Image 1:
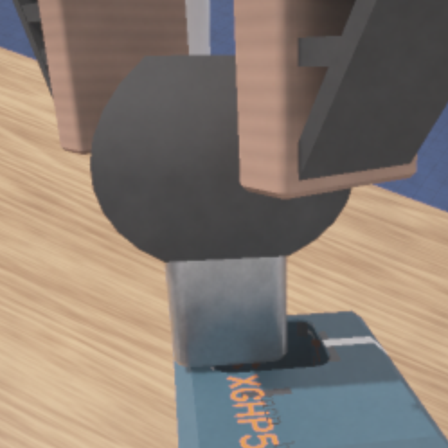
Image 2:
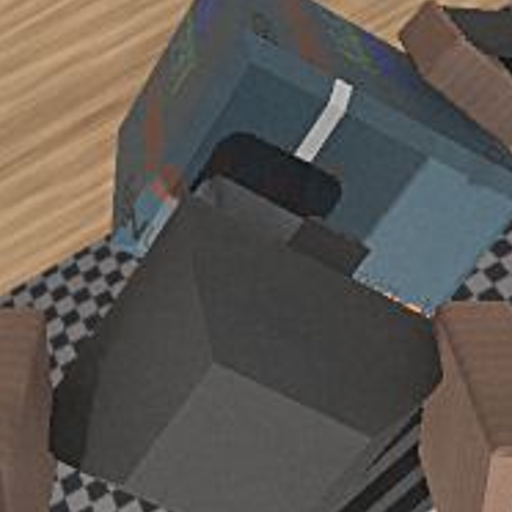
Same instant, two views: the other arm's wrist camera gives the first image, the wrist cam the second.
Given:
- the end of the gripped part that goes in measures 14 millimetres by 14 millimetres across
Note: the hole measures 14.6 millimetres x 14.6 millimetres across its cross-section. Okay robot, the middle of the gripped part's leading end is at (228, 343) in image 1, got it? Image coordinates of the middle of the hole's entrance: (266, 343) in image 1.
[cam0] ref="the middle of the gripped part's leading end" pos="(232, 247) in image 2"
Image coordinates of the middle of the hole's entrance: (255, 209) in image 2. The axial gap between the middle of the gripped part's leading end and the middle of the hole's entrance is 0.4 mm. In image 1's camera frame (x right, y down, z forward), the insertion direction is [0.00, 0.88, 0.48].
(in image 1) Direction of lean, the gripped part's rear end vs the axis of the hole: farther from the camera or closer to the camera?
farther

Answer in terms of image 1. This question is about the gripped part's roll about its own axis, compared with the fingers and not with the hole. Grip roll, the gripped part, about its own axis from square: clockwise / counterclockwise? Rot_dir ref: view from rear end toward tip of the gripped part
clockwise

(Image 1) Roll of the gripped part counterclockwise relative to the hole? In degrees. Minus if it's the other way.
-1

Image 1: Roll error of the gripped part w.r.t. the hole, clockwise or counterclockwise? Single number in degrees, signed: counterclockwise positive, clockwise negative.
-1

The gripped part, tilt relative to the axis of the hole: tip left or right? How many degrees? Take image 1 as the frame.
0°
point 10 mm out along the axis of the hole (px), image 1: (265, 270)
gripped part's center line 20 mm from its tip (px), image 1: (220, 183)
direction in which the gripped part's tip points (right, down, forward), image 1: [0.01, 0.90, 0.45]
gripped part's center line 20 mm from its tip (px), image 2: (239, 359)
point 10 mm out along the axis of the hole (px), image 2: (265, 259)
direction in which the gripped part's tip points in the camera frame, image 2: [-0.03, -0.44, 0.90]
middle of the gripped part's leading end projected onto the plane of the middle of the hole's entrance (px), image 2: (231, 245)
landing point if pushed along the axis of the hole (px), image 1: (228, 346)
